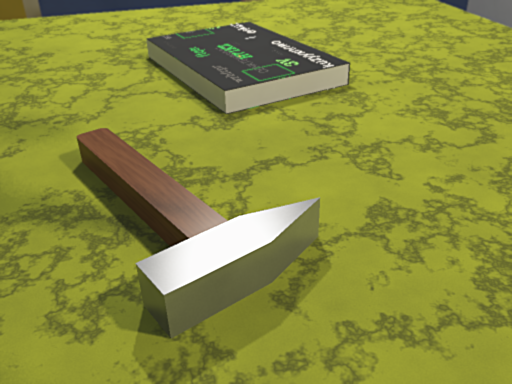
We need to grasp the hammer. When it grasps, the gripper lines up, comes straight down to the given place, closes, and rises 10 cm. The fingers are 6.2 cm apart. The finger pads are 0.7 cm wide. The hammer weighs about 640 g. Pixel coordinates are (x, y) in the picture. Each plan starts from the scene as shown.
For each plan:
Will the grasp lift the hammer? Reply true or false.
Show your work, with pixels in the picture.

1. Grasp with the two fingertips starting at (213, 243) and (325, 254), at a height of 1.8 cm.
Way in: a finger hits the hammer at (208, 231).
Answer: false

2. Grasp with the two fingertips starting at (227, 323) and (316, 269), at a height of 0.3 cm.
Way in: clear.
Between the pads: nothing. They close 0.7 cm to the side of it.
Answer: false
